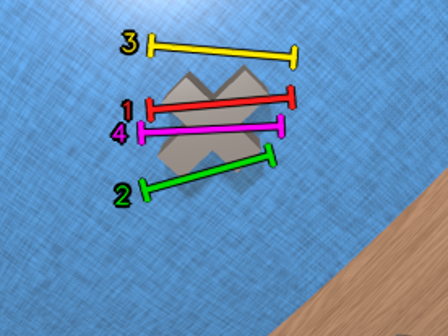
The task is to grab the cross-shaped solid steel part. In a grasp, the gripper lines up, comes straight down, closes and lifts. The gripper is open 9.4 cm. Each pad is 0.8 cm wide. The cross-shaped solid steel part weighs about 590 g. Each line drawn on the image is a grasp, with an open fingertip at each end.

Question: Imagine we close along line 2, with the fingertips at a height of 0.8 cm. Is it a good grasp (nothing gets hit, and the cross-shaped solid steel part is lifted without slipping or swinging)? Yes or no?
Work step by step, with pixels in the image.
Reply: Open fingertips: (144, 190) and (270, 155)
Way in: clear.
The fingers overlap it by 1.9 cm from their tips.
They only catch its edge, so the first finger pushes it aside.
Answer: No
